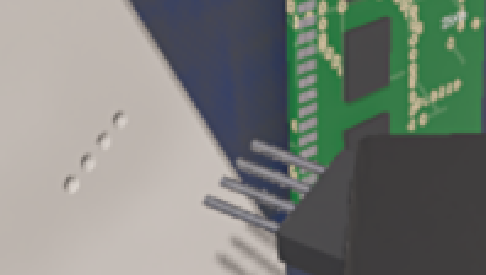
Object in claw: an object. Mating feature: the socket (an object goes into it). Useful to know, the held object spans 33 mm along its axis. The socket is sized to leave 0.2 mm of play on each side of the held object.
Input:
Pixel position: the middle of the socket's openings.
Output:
(95, 151)
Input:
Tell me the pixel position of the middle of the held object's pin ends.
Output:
(230, 171)
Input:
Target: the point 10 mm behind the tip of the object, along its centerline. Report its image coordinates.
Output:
(333, 212)
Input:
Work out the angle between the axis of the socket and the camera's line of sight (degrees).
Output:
48 degrees
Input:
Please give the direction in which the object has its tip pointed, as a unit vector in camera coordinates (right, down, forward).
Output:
[-0.92, -0.35, 0.19]
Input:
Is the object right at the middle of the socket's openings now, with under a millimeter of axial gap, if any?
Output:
no
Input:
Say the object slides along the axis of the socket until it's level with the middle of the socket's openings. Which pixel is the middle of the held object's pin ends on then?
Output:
(103, 136)
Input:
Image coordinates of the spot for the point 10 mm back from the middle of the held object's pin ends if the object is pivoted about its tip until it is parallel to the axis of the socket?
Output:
(325, 198)
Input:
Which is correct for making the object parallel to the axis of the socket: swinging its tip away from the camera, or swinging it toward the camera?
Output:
away
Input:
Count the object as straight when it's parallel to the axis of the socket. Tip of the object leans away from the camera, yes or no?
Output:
No
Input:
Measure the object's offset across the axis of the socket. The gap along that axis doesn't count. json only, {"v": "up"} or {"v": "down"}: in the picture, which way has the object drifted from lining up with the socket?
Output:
{"v": "up"}
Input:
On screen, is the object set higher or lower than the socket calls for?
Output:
higher
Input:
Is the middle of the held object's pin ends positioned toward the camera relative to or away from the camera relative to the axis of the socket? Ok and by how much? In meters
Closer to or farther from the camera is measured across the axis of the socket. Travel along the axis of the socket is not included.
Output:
away, 0.0004 m
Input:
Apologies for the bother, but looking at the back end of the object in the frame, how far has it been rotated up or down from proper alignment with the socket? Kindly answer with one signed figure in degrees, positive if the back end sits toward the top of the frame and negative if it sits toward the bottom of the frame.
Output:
-6°
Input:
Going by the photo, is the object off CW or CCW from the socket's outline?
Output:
It's off 12° CW.
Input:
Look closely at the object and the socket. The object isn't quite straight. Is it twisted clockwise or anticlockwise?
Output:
clockwise
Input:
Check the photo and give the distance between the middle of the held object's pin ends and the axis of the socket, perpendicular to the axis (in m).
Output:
0.0015 m
